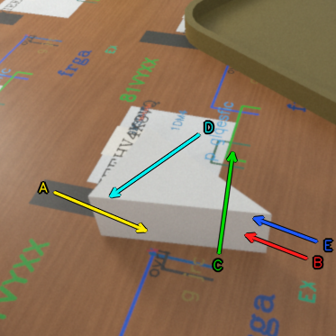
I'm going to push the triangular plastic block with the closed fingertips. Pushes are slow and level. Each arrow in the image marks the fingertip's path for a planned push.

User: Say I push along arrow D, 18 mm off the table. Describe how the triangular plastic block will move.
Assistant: It slides, and turns counterclockwise by about 55° (seen from above).
